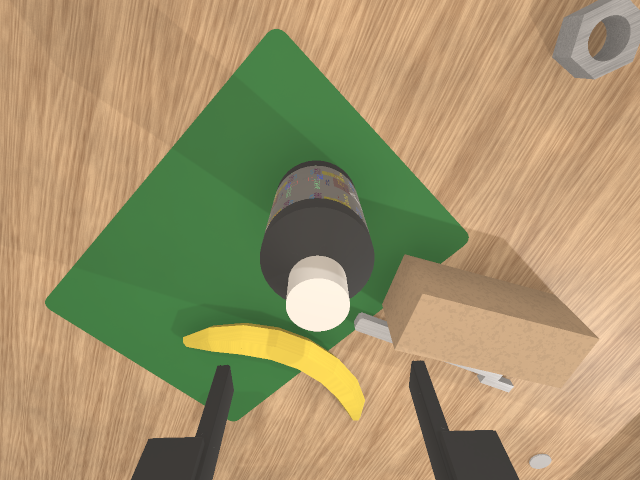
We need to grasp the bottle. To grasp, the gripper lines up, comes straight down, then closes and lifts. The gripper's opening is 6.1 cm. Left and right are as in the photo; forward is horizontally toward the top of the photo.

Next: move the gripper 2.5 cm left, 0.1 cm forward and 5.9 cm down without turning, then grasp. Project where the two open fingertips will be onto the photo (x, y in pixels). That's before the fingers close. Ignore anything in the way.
(202, 282) and (329, 279)

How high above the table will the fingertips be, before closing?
11.5 cm

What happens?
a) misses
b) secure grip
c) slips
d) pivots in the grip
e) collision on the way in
e
